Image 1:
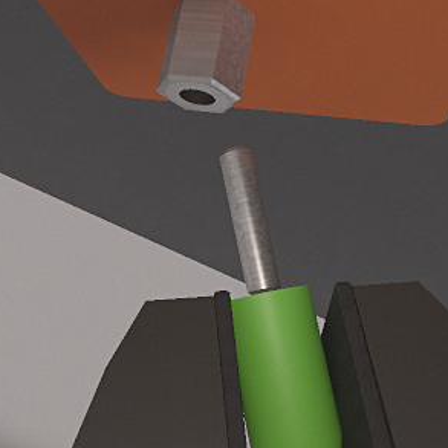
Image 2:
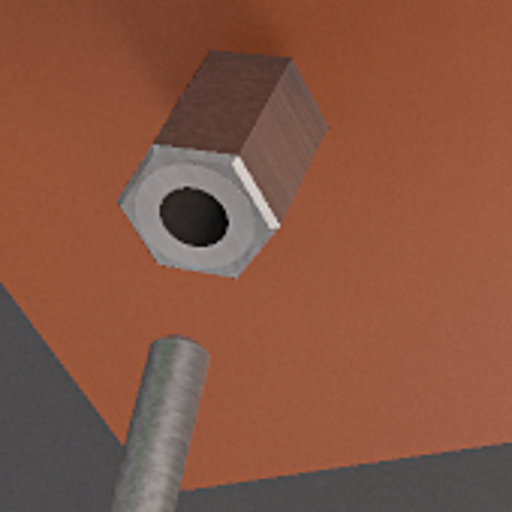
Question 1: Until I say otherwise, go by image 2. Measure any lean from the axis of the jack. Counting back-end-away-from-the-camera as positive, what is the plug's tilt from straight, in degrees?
18 degrees
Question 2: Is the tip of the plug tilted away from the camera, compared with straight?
No
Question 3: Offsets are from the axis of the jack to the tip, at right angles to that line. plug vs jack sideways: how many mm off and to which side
3.2 mm, right
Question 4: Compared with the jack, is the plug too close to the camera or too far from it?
Too far
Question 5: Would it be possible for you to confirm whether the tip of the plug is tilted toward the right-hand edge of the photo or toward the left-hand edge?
It is tilted toward the left-hand edge.
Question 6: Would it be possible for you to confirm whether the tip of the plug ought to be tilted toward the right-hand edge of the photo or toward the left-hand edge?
It ought to be tilted toward the right-hand edge.
